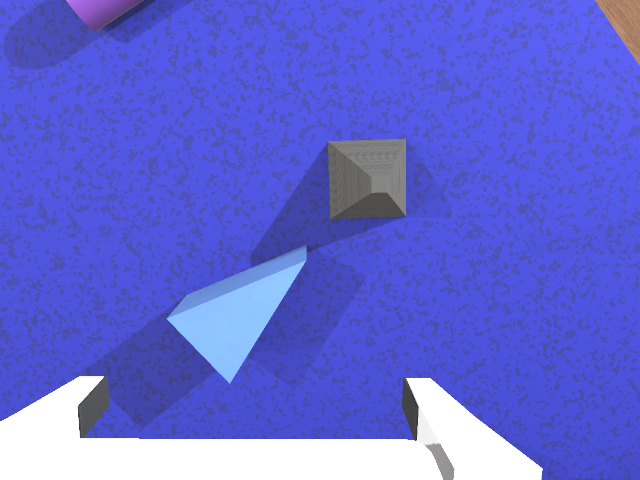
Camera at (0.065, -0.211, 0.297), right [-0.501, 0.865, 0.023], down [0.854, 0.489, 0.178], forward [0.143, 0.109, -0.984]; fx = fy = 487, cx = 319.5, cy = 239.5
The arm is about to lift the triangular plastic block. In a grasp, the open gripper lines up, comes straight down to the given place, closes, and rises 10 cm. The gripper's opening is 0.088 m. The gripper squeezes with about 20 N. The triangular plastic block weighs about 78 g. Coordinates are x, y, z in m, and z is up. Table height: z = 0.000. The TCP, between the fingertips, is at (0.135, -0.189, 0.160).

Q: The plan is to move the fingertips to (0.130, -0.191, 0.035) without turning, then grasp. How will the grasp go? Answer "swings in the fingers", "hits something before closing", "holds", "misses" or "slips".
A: holds

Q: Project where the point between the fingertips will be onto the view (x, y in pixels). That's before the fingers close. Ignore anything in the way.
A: (280, 273)

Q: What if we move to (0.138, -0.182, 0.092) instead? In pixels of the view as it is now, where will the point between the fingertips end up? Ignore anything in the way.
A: (282, 329)

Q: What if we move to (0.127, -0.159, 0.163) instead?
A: (355, 417)

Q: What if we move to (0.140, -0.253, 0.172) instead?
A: (31, 319)

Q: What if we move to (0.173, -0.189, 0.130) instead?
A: (216, 434)
